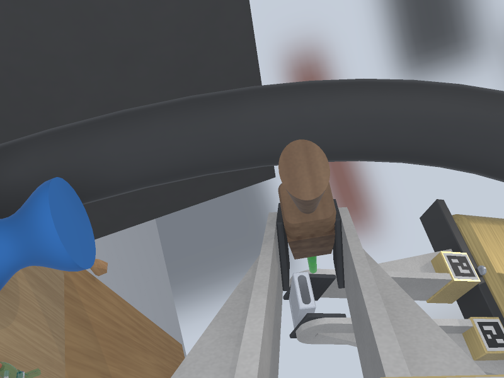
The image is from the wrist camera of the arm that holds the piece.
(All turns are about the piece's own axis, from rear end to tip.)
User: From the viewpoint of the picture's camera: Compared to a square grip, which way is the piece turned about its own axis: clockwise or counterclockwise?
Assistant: counterclockwise
